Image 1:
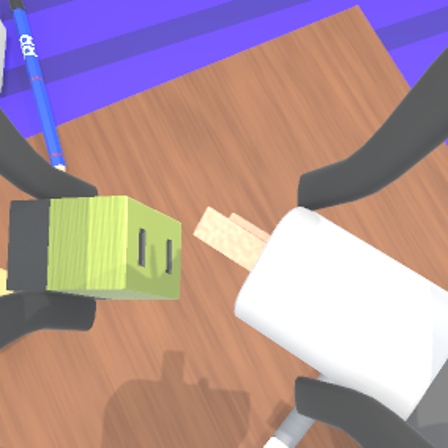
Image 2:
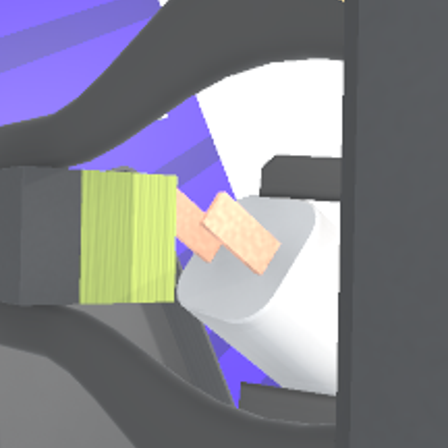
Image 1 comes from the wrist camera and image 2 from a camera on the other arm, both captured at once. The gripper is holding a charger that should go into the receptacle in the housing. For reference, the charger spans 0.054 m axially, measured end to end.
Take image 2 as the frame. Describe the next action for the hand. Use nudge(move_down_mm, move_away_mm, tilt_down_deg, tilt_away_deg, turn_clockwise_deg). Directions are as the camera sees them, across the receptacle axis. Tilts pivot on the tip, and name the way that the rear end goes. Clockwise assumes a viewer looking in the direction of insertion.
nudge(5.9, -0.1, -32, 0, 8)
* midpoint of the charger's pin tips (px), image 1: [214, 222]
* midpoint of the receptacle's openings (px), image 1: [156, 252]
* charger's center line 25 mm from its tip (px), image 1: [313, 285]
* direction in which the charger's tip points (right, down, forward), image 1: [-0.82, -0.53, 0.21]
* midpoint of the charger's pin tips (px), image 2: [185, 203]
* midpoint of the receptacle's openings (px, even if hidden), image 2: [121, 237]
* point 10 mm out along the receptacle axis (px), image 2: [170, 238]
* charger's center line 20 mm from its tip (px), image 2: [257, 267]
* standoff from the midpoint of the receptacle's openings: 13 mm
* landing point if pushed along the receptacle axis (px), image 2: [122, 200]
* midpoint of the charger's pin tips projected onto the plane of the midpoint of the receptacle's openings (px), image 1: [156, 224]

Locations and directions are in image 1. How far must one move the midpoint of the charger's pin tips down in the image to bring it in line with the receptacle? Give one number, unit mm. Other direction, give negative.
+6

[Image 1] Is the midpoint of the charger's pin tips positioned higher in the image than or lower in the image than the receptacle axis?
higher
